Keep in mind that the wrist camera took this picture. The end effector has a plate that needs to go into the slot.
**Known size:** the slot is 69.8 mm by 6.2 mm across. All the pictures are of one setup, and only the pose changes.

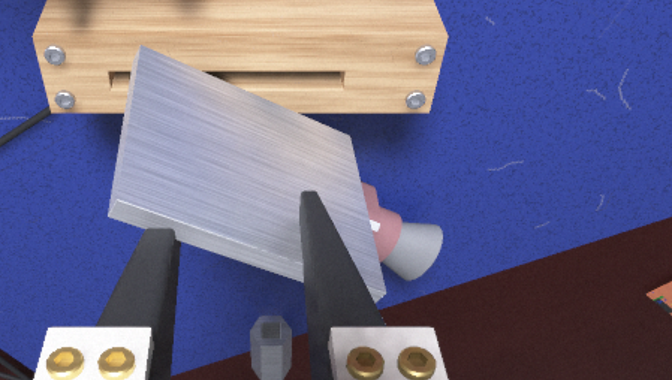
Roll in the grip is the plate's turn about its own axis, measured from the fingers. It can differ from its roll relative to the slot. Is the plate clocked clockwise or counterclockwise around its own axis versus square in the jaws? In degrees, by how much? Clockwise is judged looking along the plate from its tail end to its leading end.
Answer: clockwise, 27.8°
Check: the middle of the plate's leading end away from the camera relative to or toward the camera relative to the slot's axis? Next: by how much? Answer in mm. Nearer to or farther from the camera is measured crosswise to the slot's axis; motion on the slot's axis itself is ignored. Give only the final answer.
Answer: away, 2.4 mm
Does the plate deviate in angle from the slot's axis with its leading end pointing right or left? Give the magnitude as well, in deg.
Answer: left, 1.5°
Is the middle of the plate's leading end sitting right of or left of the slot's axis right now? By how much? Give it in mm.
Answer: right, 6.1 mm
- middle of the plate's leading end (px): [247, 99]
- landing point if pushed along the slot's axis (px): [247, 87]
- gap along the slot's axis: 6.2 mm

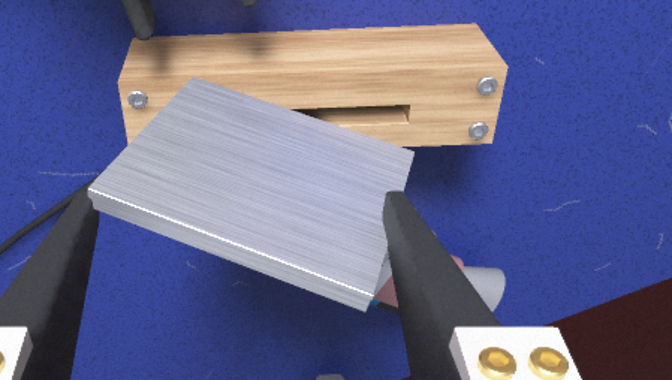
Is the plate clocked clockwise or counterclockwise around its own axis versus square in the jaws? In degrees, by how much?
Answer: clockwise, 10.4°
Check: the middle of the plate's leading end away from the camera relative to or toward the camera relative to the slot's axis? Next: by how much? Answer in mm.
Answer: toward, 5.4 mm
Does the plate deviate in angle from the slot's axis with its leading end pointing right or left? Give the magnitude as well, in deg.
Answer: right, 19.2°
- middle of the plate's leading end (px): [299, 121]
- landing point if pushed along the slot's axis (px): [296, 103]
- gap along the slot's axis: 11.5 mm

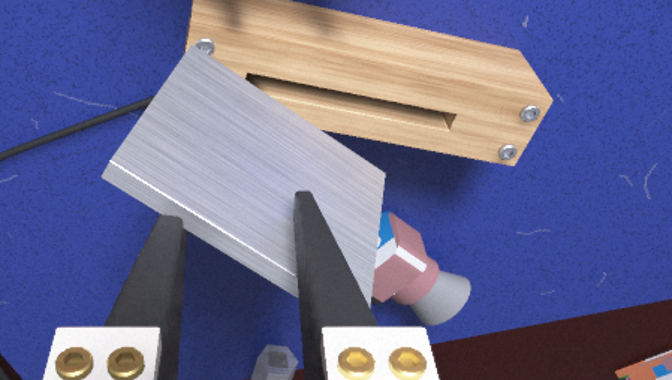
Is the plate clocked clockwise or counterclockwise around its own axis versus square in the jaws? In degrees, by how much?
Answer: clockwise, 30.9°
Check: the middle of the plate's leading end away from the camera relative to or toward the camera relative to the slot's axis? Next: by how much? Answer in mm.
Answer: toward, 9.3 mm
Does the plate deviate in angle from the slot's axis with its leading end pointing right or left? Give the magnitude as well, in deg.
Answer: right, 12.1°
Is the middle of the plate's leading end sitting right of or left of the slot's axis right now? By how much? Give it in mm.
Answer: left, 20.2 mm
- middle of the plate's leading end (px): [286, 116]
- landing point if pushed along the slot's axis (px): [283, 90]
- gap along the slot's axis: 16.0 mm

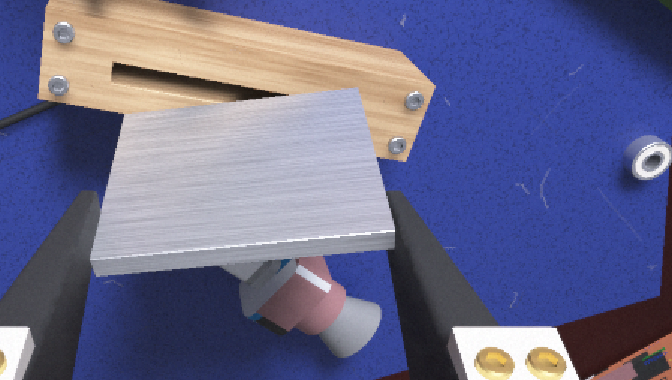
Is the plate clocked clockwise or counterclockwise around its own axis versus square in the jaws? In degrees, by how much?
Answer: counterclockwise, 7.4°
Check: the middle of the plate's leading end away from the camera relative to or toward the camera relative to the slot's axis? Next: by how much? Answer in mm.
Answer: away, 3.4 mm
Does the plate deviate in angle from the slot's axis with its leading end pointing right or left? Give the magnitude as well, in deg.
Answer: right, 8.4°
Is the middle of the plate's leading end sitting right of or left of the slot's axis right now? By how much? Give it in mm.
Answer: right, 2.3 mm
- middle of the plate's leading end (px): [240, 108]
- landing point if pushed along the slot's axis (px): [239, 102]
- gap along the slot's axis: 5.0 mm

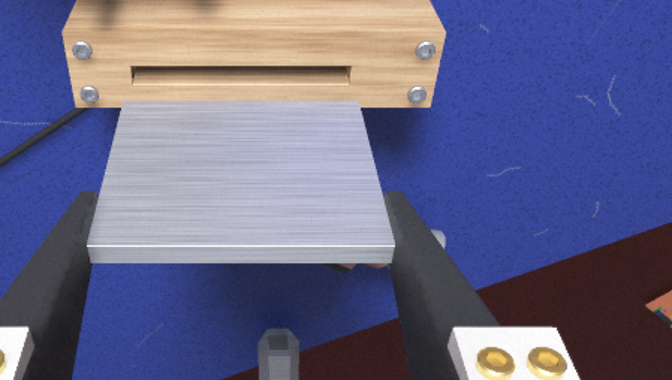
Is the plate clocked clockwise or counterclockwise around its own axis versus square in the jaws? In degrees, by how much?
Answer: 0.0°
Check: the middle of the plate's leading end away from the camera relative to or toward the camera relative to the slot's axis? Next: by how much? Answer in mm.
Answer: 0.0 mm
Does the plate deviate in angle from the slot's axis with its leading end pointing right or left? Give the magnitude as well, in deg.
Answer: 0.0°
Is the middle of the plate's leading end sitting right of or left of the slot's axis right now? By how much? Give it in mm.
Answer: 0.0 mm
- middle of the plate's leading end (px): [240, 108]
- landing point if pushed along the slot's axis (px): [240, 75]
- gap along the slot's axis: 20.2 mm

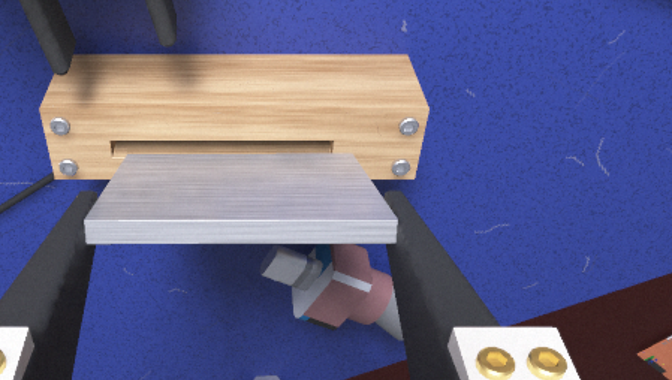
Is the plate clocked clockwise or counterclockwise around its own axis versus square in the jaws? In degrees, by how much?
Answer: counterclockwise, 0.1°
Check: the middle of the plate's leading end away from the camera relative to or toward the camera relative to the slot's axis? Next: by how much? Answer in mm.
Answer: away, 0.7 mm
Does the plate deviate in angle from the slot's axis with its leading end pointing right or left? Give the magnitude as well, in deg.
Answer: right, 0.3°
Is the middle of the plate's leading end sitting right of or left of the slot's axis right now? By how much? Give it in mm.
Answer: right, 5.7 mm
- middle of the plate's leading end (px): [240, 162]
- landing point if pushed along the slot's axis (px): [240, 151]
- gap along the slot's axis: 5.8 mm

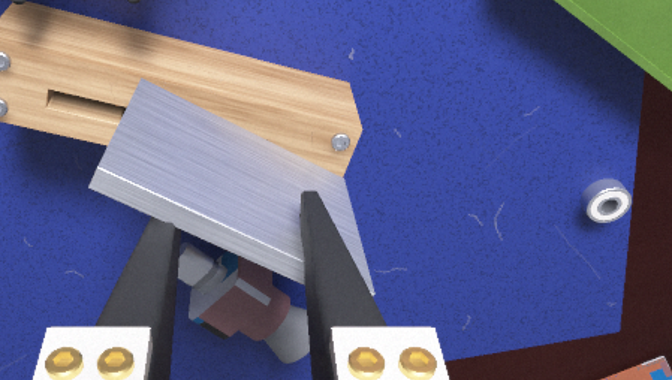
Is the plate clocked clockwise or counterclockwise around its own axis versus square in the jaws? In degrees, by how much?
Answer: clockwise, 27.4°
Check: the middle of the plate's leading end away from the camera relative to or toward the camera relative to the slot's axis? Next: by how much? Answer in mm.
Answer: toward, 3.8 mm
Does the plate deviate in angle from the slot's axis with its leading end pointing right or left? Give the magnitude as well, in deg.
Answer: right, 1.7°
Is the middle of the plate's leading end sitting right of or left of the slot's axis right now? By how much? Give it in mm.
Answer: right, 26.0 mm
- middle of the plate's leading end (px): [242, 137]
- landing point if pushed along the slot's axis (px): [242, 124]
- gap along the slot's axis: 8.5 mm

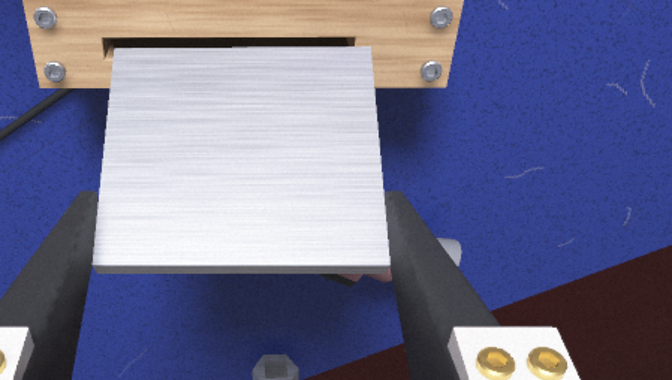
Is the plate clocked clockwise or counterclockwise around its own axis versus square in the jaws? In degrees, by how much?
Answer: counterclockwise, 1.0°
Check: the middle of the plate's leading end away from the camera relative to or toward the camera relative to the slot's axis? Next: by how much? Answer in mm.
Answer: toward, 0.2 mm
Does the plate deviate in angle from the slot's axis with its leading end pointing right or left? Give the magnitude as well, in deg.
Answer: right, 0.3°
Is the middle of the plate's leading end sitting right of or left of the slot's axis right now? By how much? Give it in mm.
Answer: right, 3.7 mm
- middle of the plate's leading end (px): [242, 53]
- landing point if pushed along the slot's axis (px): [242, 48]
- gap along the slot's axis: 3.6 mm
